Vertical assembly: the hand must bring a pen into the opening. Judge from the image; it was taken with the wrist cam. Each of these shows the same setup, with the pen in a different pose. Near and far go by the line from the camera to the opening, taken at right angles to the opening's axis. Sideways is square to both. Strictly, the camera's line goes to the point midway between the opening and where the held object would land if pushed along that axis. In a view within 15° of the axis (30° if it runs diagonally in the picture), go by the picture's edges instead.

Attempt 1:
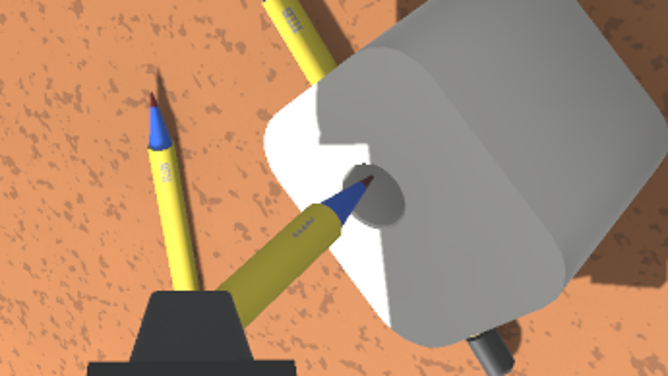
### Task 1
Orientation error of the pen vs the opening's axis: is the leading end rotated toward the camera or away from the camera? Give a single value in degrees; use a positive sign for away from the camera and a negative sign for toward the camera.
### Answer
-2.3
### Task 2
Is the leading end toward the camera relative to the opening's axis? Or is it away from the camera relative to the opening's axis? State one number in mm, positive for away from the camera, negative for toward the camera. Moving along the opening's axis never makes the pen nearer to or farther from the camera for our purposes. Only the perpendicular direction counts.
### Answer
-3

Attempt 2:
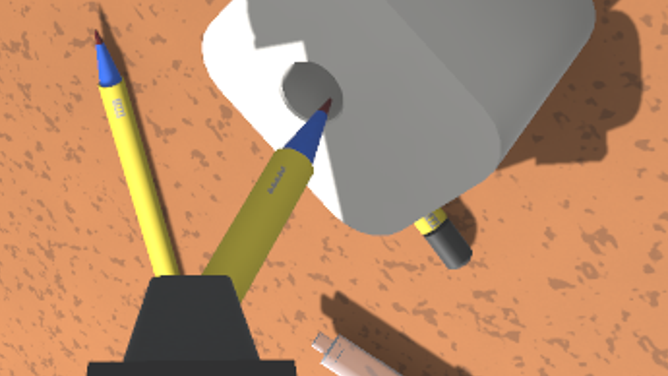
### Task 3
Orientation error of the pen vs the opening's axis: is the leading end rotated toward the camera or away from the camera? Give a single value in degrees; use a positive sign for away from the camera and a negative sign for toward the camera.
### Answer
-7.4
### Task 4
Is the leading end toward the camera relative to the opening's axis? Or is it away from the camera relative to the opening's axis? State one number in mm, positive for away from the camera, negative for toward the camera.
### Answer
-9

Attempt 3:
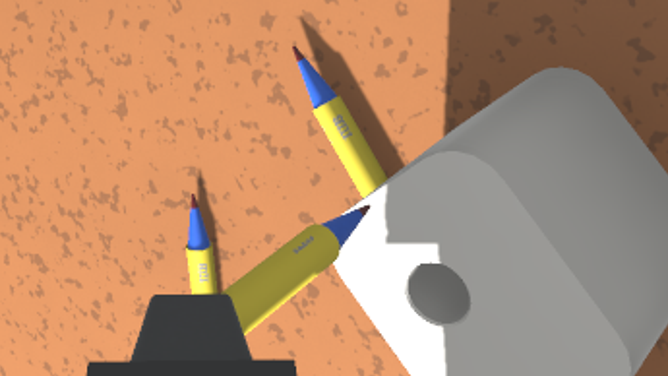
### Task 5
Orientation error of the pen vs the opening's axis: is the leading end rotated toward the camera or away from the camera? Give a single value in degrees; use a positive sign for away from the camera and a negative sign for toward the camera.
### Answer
-1.9

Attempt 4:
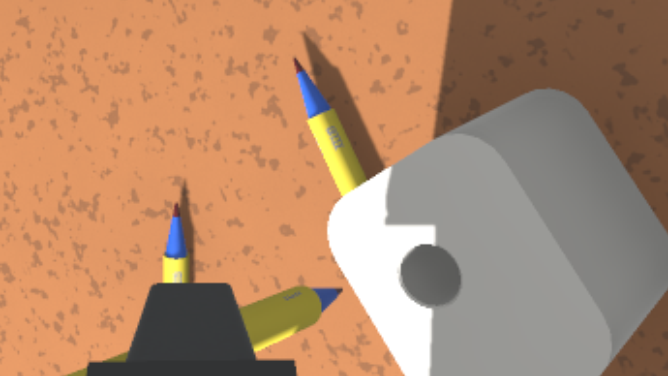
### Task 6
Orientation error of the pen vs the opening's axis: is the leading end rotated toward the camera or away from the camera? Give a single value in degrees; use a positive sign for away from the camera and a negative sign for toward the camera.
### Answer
7.7
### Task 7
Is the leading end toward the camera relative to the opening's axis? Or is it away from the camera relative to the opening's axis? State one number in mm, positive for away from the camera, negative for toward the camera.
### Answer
6

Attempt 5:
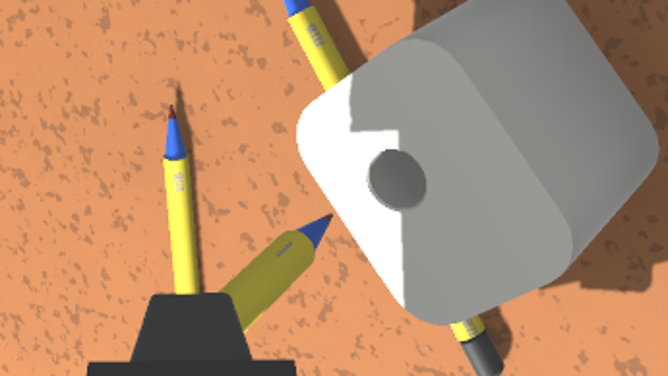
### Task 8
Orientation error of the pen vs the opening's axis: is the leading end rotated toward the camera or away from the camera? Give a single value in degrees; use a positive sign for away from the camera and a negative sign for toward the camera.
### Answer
7.4
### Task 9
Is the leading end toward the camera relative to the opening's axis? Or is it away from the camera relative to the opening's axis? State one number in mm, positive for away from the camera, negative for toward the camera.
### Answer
2
